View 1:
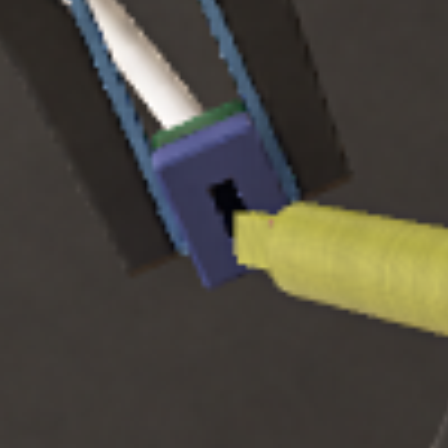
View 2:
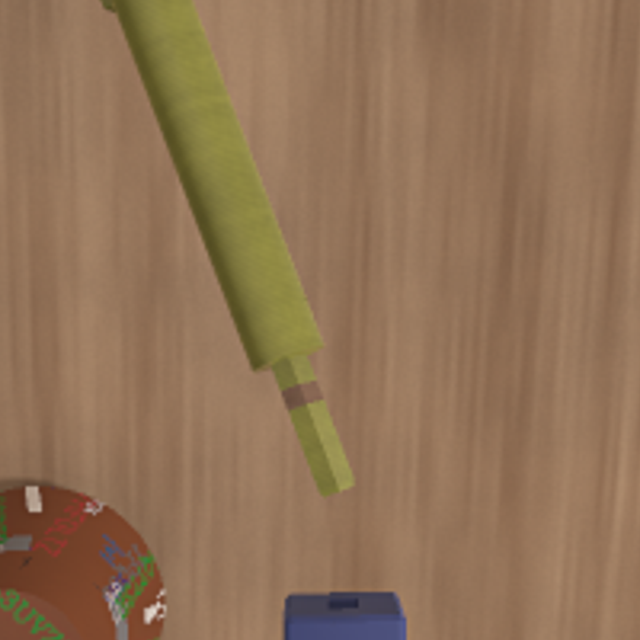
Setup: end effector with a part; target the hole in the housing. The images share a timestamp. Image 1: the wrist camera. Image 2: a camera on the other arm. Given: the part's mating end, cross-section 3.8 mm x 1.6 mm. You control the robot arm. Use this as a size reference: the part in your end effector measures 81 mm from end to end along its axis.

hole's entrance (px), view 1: (231, 207)
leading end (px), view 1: (243, 236)
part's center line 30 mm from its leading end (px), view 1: (425, 276)
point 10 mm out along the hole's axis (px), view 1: (237, 225)
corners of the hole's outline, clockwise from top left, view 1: (208, 188), (232, 177), (254, 226), (229, 237)
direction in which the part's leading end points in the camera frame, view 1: [-0.54, 0.00, 0.84]
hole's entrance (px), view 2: (342, 603)
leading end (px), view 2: (339, 491)
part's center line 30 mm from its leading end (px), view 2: (195, 114)
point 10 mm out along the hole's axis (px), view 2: (340, 469)
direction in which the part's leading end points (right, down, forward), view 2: [0.36, 0.93, 0.01]
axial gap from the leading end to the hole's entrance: 8.2 mm
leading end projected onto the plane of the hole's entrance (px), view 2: (341, 600)
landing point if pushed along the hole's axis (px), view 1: (238, 221)
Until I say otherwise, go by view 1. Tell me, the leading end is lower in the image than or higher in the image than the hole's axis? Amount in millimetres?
lower, 1.1 mm
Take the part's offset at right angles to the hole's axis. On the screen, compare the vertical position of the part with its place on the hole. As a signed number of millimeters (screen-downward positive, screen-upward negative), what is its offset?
+1.1 mm
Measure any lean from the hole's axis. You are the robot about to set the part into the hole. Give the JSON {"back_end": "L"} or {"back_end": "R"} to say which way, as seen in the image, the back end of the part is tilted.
{"back_end": "R"}
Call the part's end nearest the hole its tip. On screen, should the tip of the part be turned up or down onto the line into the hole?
up
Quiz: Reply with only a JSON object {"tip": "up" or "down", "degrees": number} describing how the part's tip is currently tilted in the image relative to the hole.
{"tip": "down", "degrees": 2}
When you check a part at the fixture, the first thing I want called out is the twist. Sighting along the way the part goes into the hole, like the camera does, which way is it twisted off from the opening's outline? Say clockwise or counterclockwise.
clockwise
